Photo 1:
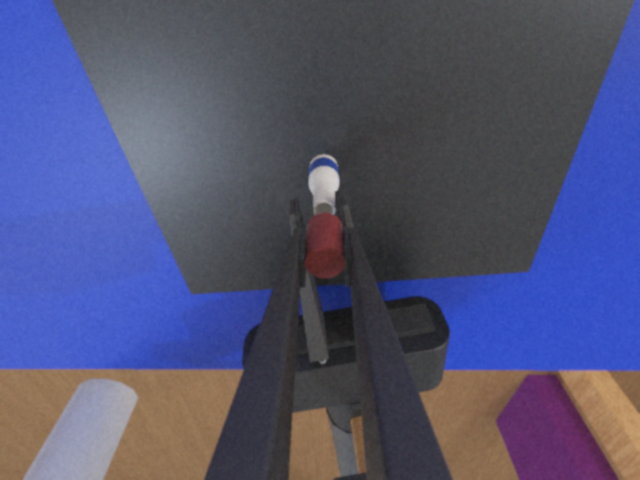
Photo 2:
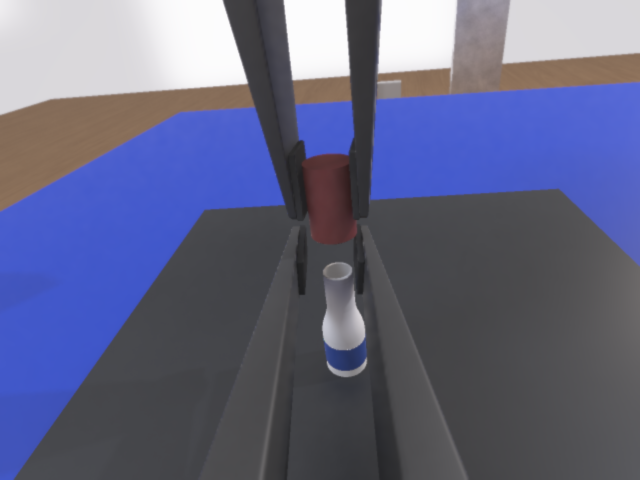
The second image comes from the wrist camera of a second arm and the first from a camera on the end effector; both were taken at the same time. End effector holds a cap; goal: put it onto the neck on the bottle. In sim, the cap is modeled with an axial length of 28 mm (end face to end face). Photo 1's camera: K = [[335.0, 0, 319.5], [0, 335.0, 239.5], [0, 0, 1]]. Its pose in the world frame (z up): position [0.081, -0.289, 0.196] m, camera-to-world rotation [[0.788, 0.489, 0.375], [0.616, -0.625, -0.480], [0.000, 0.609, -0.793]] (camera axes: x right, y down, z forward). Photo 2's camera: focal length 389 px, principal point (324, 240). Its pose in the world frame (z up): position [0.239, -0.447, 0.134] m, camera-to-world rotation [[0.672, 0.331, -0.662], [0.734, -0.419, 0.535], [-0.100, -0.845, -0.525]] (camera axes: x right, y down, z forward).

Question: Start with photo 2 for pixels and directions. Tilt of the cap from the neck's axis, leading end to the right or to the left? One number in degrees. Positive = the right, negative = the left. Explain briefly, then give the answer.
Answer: Leading end at (334, 233)
20 mm back along its center line: (329, 184)
If it were straight, that would be at (329, 184)
The difference has a component of 0.2 px to the right
At about 2.82 px/mm, that's 0.2 / 2.82 = 0.1 mm
Its tail end leans asin(0.1 / 20) = 0° that way
So: 0
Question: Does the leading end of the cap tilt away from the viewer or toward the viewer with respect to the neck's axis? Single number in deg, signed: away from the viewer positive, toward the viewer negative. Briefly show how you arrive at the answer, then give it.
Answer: Leading end at (334, 233)
20 mm back along its center line: (329, 184)
If it were straight, that would be at (329, 184)
The difference has a component of 0.9 px away from the viewer
At about 1.14 px/mm, that's 0.9 / 1.14 = 0.8 mm
Its tail end leans asin(0.8 / 20) = 2° that way, so its leading end points toward the viewer
So: -2
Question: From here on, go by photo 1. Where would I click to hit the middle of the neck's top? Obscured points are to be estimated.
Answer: (324, 210)
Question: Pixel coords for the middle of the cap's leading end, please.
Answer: (324, 227)
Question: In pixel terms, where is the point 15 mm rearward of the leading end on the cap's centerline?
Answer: (324, 244)
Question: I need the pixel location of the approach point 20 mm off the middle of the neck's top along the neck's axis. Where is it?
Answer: (324, 232)
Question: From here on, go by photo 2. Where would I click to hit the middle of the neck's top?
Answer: (337, 270)
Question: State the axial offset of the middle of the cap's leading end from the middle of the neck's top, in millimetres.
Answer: 17.1
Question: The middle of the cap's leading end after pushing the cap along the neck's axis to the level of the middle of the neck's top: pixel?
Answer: (337, 269)
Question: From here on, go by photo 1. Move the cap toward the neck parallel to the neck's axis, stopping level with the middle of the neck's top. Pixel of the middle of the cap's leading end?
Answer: (324, 209)
